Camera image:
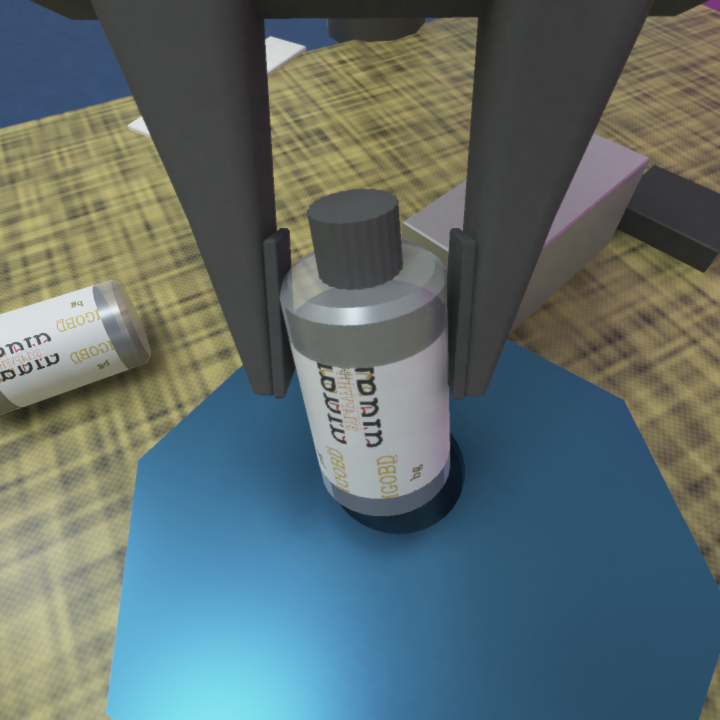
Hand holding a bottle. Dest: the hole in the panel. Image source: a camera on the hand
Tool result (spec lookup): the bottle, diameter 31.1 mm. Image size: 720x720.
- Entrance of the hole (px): (396, 465)
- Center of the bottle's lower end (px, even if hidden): (385, 467)
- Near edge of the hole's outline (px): (390, 533)
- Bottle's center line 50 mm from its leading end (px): (363, 289)
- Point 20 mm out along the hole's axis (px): (399, 429)
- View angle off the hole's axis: 25 deg
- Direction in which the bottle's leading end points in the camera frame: [0.12, 0.79, 0.60]
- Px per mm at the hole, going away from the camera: 3.5
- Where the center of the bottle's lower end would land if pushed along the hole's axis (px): (384, 482)
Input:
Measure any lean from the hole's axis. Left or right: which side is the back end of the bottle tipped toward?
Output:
Left
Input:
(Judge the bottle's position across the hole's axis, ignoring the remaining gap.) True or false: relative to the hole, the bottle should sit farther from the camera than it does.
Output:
True
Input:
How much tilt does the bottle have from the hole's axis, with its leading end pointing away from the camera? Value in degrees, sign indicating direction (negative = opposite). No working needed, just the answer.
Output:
-16
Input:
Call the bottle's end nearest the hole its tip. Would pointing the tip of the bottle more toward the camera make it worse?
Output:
Yes
